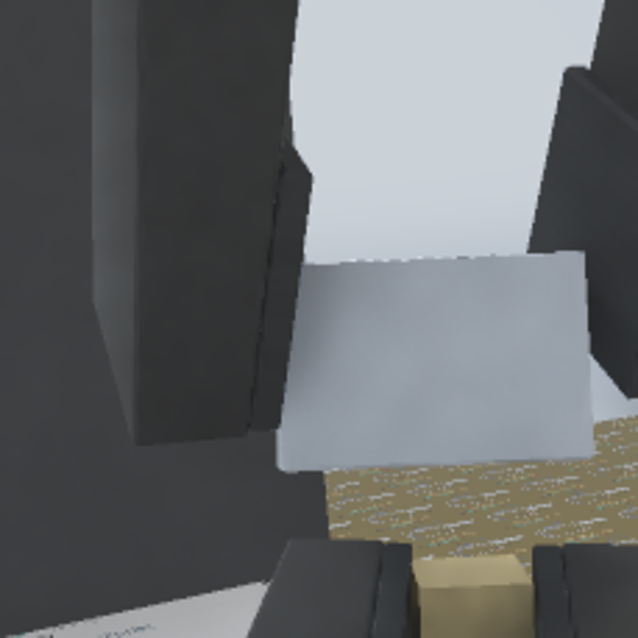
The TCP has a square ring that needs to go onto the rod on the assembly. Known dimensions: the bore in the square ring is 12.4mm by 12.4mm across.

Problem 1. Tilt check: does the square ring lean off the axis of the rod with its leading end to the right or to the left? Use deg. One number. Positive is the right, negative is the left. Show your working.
Leading end at (435,444)
10 mm back along its center line: (430,326)
If it were straight, that would be at (432,326)
The difference has a component of 2.3 px to the left
At about 11.65 px/mm, that's 2.3 / 11.65 = 0.2 mm
Its back end leans asin(0.2 / 10) = 1° that way, so its leading end points to the right
=> 1

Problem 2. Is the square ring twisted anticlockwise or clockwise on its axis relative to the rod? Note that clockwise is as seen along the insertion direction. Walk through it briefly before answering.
Across its leading end, its midline runs from (291,450) to (578,438)
Matched to the rod, that would run from (290,452) to (576,436)
So it's rolled about 6° clockwise
=> clockwise

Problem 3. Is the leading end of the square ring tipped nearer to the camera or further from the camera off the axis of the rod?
nearer

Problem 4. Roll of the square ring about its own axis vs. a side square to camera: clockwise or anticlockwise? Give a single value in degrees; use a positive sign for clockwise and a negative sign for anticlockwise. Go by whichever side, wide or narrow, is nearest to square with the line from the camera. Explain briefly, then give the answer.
Across its leading end, its midline runs from (291,450) to (578,438)
Square to the camera, that would run from (291,449) to (578,438)
So it's rolled about 0°
=> 0

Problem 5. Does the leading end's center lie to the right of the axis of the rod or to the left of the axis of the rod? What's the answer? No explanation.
left

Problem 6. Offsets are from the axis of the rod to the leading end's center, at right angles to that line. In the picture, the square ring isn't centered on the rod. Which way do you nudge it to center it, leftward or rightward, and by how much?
Rightward, 2.6 mm

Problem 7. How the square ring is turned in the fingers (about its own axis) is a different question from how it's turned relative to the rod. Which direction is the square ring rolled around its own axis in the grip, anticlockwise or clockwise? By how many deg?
clockwise, 22°
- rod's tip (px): (468,570)
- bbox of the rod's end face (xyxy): [409, 554, 533, 588]
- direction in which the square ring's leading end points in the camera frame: [0.04, 1.00, -0.08]
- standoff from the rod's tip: 10.8 mm
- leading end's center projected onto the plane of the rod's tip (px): (437,572)
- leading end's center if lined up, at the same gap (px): (465,442)
